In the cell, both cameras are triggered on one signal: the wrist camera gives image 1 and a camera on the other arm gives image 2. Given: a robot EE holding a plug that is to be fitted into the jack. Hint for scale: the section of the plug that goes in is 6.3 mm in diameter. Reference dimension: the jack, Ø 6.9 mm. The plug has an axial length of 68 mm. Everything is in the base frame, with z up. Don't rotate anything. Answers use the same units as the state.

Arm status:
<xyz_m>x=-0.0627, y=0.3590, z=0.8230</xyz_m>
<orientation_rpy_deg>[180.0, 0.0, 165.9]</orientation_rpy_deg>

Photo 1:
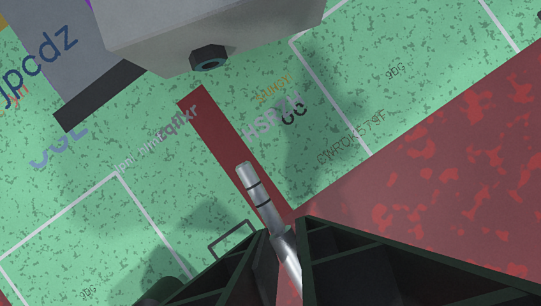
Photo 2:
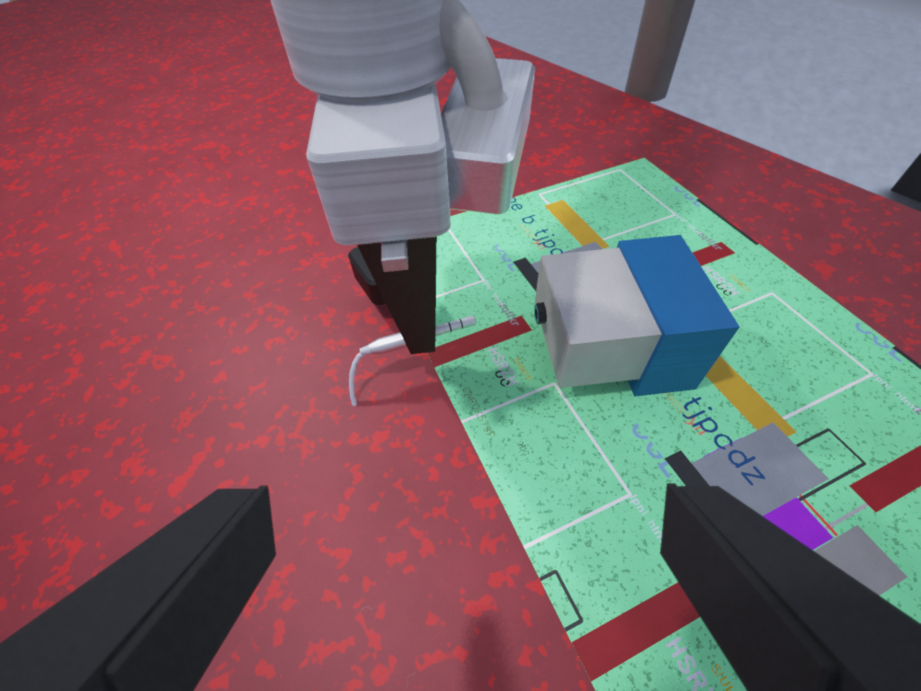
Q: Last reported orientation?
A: [180.0, 0.0, 165.9]
